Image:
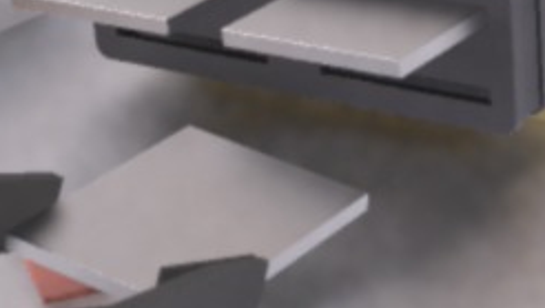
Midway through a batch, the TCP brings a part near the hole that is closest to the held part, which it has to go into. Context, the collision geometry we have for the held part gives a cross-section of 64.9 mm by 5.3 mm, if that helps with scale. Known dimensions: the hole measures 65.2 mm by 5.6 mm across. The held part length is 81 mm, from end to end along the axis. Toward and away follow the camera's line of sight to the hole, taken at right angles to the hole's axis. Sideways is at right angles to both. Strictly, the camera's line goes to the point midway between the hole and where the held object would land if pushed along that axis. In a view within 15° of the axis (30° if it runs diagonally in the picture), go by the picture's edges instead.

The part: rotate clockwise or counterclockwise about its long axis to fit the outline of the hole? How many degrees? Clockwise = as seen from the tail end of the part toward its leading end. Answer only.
9 degrees counterclockwise
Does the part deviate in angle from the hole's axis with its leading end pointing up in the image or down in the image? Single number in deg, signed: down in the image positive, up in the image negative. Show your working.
Leading end at (276, 166)
50 mm back along its center line: (170, 233)
If it were straight, that would be at (170, 233)
The difference has a component of 0.0 px up in the image
At about 3.61 px/mm, that's 0.0 / 3.61 = 0.0 mm
Its tail end leans asin(0.0 / 50) = 0° that way
Answer: 0
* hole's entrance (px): (403, 81)
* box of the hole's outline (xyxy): [319, 58, 491, 105]
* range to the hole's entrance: 69.9 cm
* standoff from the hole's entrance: 70.1 mm
